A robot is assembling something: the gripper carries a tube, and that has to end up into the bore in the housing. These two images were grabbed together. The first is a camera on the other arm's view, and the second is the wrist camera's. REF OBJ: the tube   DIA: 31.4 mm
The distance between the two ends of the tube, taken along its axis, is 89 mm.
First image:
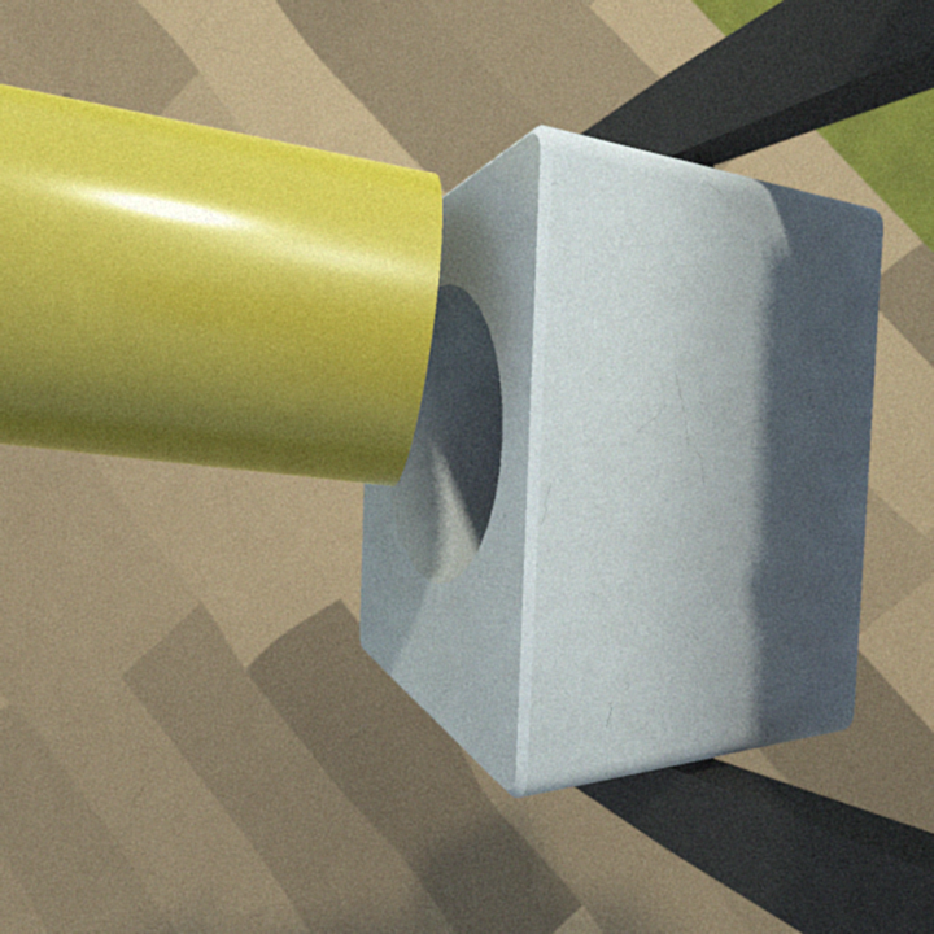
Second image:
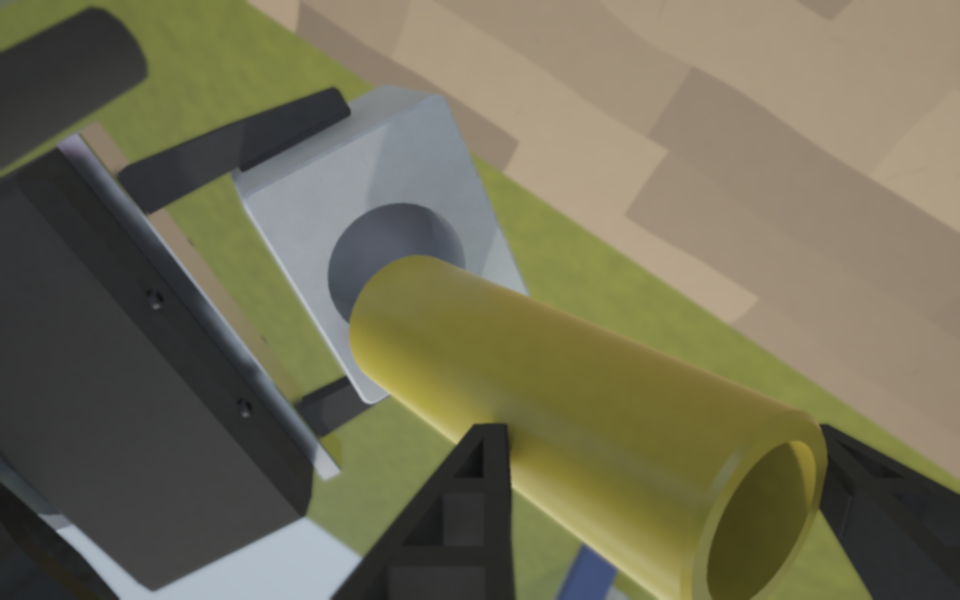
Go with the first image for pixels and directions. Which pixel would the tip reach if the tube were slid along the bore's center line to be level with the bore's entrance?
(448, 339)
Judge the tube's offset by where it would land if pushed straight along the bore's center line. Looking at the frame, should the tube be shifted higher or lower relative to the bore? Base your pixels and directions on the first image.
Lower
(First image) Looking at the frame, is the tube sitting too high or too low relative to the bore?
Too high
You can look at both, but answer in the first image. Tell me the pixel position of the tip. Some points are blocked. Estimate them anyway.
(409, 335)
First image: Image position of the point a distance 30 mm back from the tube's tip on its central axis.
(94, 286)
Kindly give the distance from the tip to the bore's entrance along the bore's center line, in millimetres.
4.4 mm
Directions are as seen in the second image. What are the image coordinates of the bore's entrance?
(399, 273)
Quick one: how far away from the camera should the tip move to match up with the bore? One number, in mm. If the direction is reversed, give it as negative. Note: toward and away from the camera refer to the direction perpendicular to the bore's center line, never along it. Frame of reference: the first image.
2.4
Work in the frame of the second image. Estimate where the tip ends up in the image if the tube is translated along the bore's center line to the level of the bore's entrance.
(406, 315)
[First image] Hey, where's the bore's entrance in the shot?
(434, 435)
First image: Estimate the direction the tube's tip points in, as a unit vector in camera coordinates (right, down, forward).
[0.97, 0.11, 0.22]
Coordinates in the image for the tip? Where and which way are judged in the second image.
(411, 322)
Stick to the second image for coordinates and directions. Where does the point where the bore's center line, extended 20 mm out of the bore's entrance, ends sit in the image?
(426, 301)
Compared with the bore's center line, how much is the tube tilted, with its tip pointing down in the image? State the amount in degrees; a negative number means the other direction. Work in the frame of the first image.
4.1
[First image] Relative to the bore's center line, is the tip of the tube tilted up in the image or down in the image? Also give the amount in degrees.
down, 4.1°
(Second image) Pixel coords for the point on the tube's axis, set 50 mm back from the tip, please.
(560, 407)
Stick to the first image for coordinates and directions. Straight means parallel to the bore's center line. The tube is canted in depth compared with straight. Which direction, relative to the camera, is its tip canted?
Toward the camera
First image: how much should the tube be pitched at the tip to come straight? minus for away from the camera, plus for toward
-13.0°
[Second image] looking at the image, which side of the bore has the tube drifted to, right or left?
right
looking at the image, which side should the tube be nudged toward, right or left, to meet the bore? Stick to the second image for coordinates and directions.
left
